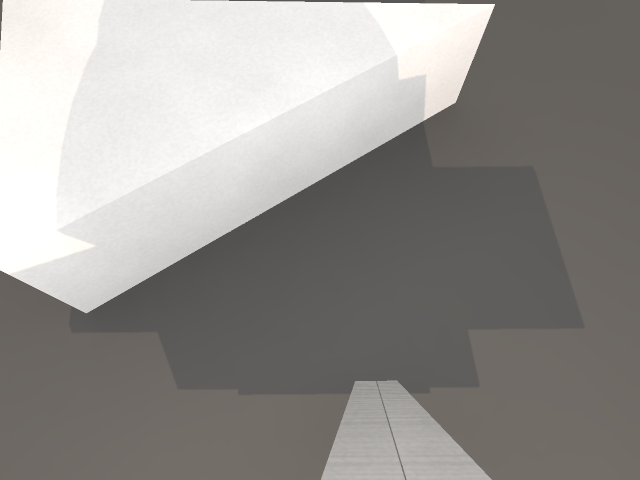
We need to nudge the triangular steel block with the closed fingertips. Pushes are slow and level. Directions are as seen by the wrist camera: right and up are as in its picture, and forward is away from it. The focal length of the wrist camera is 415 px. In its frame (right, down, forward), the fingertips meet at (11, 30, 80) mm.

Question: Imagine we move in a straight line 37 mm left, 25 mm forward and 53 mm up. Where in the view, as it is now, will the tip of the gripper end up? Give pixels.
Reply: (215, 148)

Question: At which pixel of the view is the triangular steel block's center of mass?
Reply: (198, 121)

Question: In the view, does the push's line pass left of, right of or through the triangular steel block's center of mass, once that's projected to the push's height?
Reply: Through it

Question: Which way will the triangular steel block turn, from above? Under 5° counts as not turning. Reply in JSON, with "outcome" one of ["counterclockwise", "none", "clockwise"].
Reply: {"outcome": "none"}
